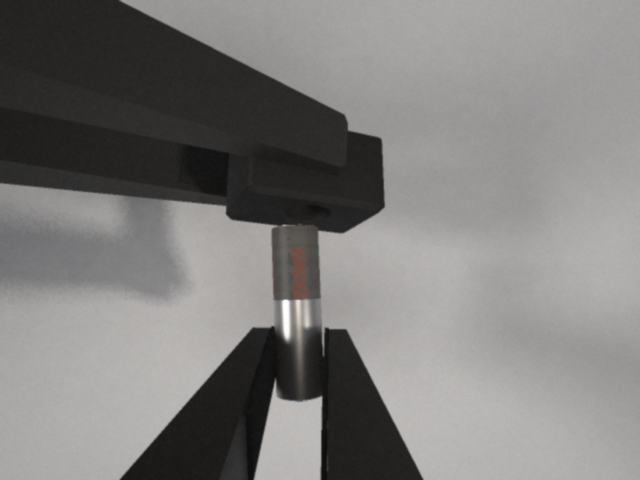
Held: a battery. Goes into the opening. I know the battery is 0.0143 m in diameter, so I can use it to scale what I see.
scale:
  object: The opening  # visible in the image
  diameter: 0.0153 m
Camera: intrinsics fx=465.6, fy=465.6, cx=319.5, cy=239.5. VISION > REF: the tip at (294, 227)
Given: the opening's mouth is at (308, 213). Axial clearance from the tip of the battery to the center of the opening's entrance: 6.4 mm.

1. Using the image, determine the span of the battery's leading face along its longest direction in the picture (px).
47

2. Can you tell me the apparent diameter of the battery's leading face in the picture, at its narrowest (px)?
6

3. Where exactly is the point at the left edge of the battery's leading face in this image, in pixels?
(271, 228)

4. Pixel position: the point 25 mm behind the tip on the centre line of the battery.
(297, 310)

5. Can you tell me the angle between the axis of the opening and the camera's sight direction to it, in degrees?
71

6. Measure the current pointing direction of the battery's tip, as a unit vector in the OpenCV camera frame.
[-0.04, -0.99, 0.10]

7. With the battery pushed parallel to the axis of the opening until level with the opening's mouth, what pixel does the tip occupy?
(294, 207)

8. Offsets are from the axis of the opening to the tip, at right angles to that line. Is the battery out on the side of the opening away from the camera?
No

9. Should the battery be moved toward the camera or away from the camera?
away from the camera

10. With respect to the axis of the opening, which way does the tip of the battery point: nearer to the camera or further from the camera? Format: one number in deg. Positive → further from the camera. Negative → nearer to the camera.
-10

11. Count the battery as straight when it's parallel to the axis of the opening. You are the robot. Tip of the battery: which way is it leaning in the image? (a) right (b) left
b

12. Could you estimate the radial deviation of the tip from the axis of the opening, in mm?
6.5
